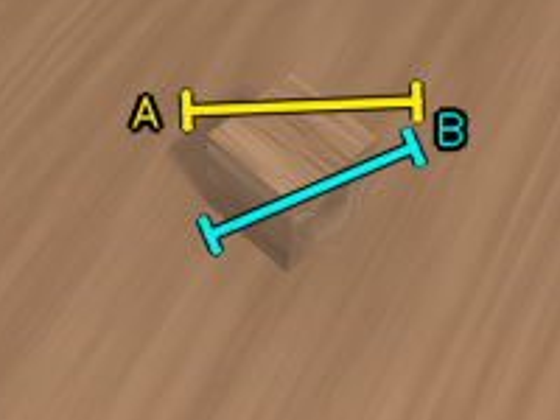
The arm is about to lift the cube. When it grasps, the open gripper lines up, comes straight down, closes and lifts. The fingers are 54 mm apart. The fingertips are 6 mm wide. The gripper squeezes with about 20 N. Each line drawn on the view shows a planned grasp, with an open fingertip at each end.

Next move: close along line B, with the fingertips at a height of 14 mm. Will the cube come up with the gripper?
Yes
